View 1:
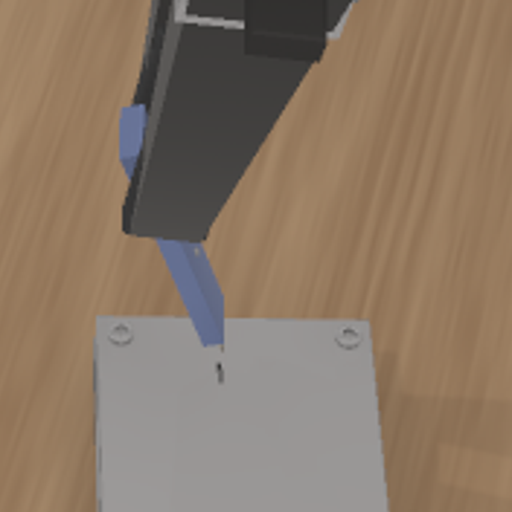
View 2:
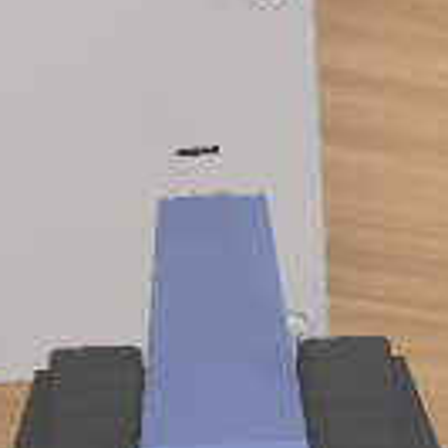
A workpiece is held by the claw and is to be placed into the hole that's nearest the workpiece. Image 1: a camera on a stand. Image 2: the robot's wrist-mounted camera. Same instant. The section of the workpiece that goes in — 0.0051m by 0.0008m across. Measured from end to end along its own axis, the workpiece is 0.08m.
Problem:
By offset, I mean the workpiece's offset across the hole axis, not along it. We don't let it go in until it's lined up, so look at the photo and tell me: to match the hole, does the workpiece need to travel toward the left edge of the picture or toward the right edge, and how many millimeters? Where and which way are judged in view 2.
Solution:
Toward the left edge, 1.4 mm
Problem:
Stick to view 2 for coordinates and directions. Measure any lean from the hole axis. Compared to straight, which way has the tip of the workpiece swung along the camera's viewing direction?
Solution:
Away from the camera
